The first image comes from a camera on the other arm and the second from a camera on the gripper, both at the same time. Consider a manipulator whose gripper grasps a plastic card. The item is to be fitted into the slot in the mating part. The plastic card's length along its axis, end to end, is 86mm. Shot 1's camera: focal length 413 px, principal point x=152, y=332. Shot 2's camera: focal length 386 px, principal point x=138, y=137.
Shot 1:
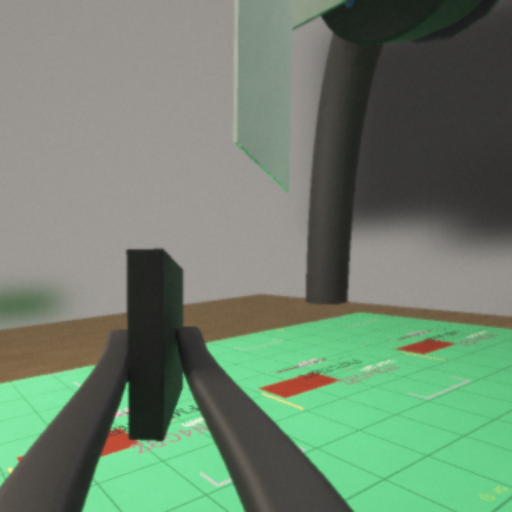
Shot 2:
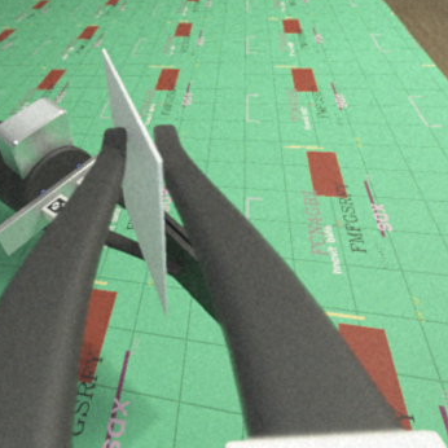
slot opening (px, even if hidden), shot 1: x=161, y=262
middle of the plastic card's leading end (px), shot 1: x=266, y=172
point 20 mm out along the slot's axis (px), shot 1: x=161, y=192
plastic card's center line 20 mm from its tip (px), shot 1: x=268, y=98
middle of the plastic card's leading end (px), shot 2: x=144, y=255
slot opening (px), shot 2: x=189, y=243
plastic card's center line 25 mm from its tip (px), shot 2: x=140, y=222
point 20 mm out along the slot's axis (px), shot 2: x=191, y=220
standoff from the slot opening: 24.5 mm
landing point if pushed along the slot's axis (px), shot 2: x=146, y=282
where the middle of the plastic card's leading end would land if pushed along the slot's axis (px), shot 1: x=265, y=260
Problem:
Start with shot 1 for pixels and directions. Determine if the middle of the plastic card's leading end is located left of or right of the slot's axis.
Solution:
right
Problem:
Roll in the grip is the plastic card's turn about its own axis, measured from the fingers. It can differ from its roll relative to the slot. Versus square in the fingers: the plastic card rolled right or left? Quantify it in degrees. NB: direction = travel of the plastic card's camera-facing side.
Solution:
16 degrees right
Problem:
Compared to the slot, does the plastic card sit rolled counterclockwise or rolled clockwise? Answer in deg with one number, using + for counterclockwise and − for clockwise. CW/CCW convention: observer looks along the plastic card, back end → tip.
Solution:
-22
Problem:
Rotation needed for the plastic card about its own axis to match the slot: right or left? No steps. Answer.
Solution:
right
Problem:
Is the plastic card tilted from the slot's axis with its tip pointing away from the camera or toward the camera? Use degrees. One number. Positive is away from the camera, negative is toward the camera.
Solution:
1
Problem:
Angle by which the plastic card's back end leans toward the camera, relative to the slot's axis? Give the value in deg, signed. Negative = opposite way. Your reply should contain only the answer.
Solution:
1
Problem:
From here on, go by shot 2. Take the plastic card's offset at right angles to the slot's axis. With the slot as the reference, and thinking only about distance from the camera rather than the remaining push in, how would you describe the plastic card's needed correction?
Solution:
Further from the camera
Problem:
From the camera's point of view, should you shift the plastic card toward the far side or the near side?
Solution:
The far side
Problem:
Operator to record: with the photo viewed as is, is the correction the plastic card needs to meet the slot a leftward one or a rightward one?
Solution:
Rightward
